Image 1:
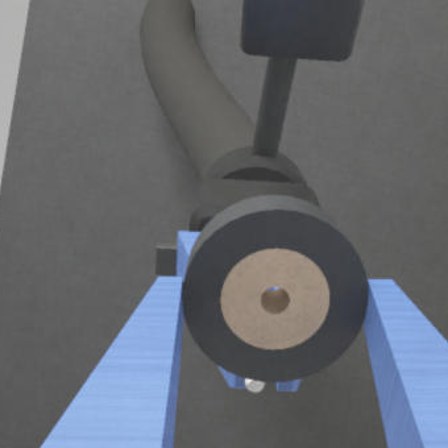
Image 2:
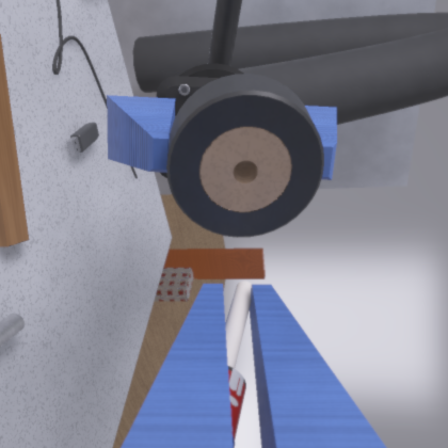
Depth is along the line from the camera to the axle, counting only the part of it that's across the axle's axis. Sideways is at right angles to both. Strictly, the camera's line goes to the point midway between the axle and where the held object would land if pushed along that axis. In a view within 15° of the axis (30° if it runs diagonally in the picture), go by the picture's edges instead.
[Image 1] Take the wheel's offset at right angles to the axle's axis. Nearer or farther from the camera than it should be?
nearer
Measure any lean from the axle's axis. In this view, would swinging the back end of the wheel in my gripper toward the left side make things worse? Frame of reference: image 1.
No
